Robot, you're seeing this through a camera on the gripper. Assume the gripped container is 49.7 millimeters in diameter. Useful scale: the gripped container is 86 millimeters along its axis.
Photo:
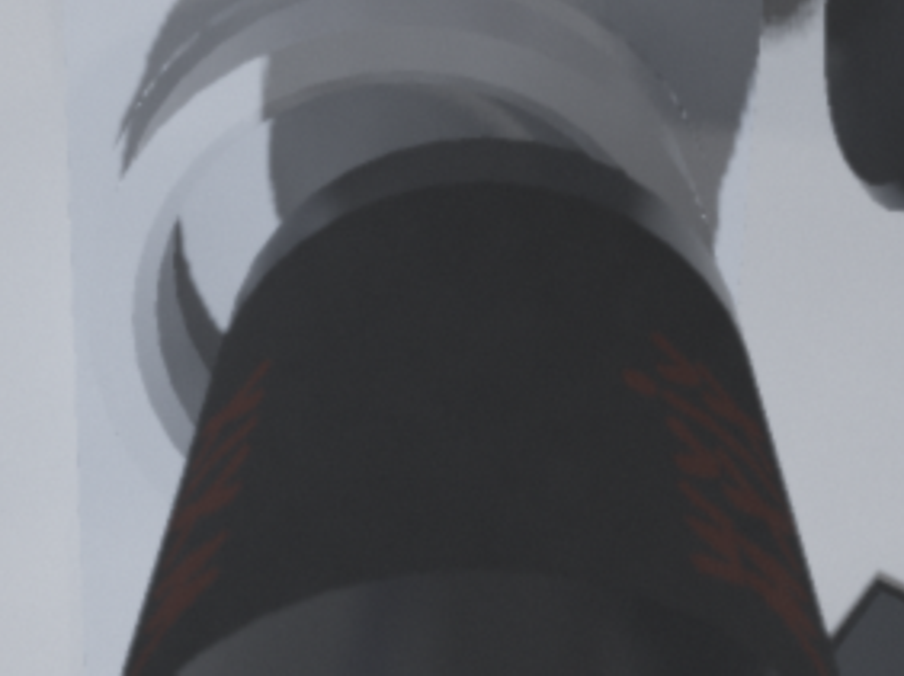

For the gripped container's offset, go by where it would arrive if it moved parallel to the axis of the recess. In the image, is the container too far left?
No
